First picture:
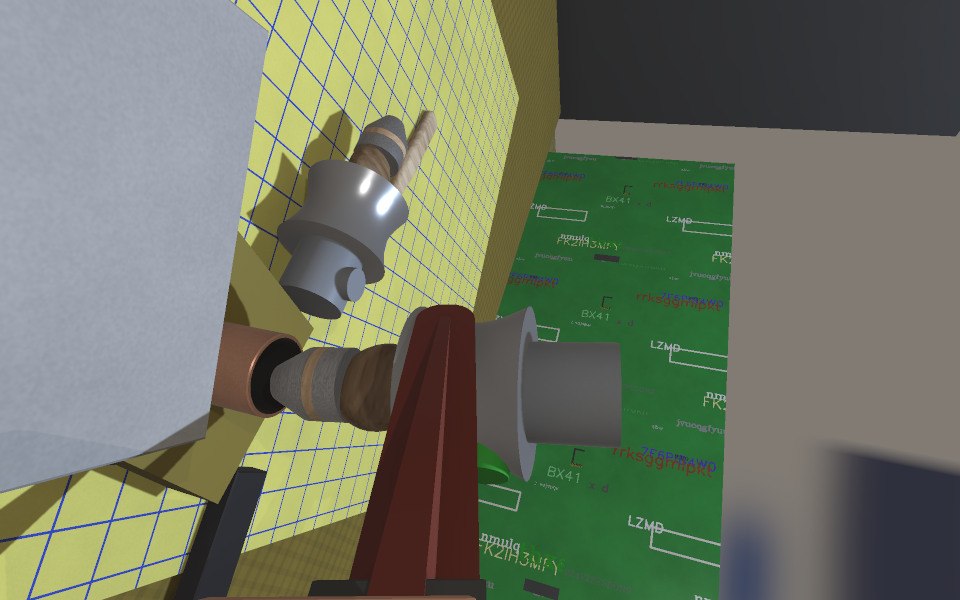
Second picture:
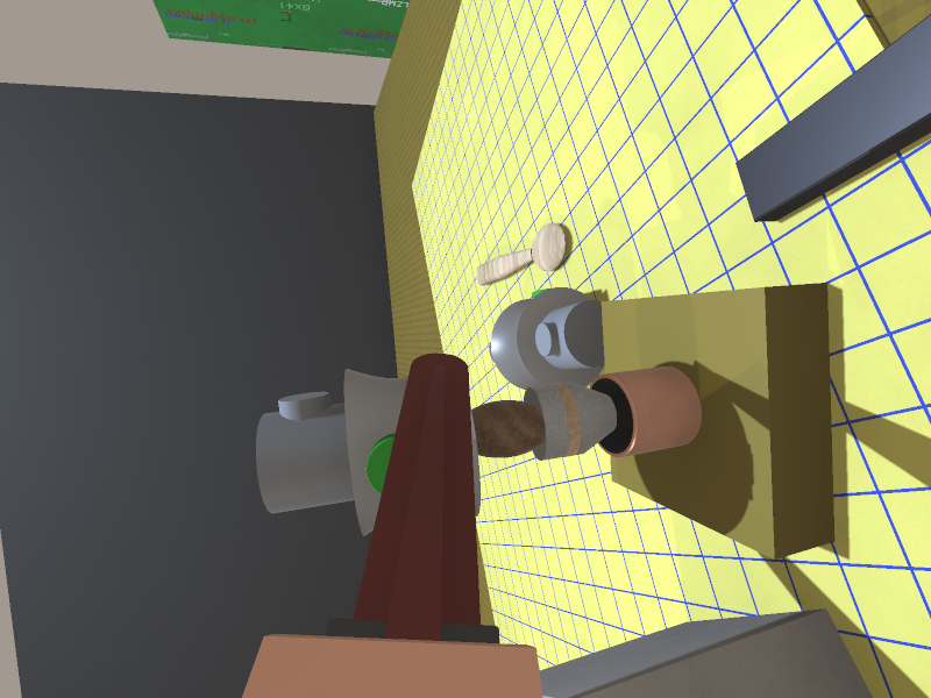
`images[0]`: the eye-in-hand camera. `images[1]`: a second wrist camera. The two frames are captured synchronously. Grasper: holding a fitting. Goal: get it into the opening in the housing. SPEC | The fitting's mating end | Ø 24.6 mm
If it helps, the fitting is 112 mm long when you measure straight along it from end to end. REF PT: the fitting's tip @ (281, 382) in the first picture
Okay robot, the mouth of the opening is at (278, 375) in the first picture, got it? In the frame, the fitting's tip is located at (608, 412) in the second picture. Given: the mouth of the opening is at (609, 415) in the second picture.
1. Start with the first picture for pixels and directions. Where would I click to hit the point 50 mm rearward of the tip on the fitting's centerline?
(419, 387)
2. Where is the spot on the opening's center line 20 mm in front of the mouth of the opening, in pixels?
(328, 387)
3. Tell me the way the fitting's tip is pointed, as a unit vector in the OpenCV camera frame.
[-0.97, 0.00, 0.22]
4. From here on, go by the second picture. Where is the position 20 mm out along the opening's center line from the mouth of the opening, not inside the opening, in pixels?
(558, 423)
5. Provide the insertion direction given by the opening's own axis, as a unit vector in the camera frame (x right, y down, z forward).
[0.94, -0.09, 0.32]
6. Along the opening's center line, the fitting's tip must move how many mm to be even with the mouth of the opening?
1.2 mm
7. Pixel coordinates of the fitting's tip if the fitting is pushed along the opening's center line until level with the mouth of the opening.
(611, 412)
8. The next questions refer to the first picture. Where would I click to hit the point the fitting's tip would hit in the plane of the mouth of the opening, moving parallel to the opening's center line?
(278, 381)
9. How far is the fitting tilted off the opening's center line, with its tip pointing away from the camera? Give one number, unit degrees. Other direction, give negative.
-1.4
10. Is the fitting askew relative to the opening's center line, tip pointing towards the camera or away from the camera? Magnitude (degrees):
towards, 1.4 degrees
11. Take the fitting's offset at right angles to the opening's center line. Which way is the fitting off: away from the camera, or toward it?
away
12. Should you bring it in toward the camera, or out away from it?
In toward the camera
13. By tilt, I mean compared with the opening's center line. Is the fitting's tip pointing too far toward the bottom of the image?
Yes
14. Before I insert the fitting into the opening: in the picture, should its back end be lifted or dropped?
Dropped
